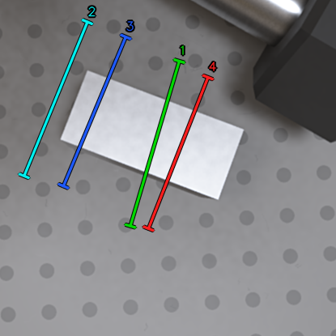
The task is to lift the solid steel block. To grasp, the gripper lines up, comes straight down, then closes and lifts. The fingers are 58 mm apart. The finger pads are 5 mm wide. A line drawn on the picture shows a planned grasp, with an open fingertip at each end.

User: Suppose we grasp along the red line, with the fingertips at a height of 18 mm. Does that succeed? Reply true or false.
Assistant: true
